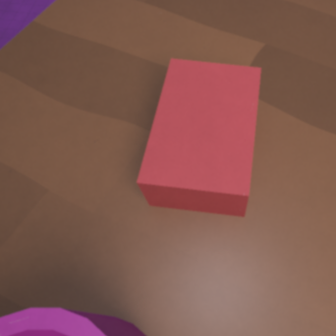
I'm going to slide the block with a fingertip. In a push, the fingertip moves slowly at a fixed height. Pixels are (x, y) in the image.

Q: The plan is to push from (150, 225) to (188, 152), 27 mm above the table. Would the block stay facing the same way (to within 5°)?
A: Yes.

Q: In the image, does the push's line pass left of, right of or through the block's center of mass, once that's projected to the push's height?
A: Through it

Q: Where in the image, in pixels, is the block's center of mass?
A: (206, 135)

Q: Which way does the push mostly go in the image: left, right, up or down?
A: up
